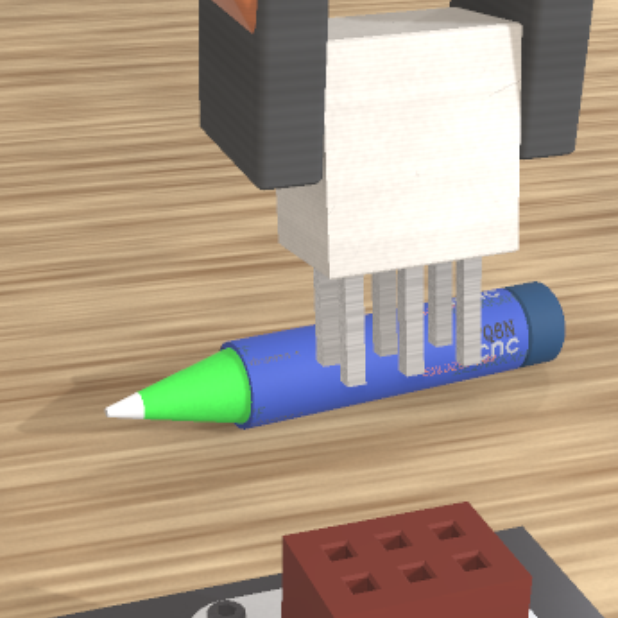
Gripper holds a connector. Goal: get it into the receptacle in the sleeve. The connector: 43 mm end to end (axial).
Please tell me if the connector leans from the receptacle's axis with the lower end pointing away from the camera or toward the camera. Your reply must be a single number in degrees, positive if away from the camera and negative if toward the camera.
-5.9
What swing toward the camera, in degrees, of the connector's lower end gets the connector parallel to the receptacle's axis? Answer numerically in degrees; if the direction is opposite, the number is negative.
-5.9
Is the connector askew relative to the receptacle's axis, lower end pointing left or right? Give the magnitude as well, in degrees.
right, 3.4°
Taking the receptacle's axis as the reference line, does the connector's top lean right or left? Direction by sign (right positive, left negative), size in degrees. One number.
-3.4
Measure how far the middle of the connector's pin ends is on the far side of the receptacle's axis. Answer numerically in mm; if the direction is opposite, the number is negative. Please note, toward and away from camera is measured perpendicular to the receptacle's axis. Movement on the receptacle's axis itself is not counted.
4
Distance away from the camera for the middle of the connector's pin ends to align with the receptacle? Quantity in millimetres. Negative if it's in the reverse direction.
-4
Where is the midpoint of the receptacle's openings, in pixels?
(405, 555)
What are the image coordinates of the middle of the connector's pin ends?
(398, 362)
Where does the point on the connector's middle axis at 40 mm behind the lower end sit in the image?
(393, 45)
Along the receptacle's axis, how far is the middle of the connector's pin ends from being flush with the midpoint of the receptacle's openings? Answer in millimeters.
27 mm
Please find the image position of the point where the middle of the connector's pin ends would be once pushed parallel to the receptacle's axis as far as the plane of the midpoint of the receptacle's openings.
(389, 537)
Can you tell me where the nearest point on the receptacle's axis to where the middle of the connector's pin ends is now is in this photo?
(414, 377)
